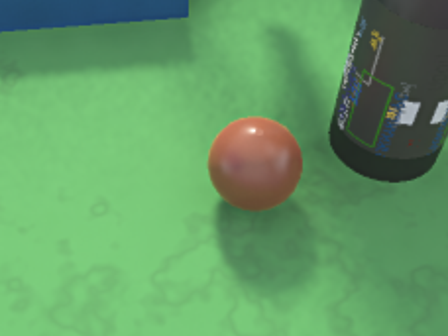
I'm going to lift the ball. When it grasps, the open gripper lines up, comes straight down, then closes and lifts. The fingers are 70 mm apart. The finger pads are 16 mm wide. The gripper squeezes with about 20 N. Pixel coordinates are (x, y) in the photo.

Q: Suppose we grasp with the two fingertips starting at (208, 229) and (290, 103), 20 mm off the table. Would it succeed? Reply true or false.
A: true
